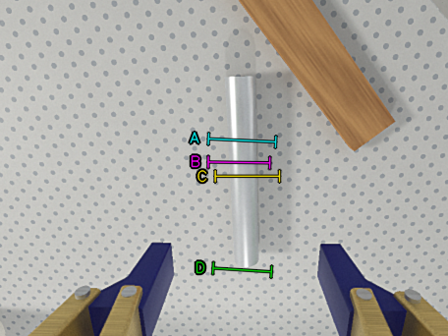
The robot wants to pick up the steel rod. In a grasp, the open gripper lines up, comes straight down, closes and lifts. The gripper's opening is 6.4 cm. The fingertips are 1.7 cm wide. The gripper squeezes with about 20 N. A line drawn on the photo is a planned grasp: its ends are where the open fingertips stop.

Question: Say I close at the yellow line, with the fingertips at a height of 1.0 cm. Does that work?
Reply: Yes
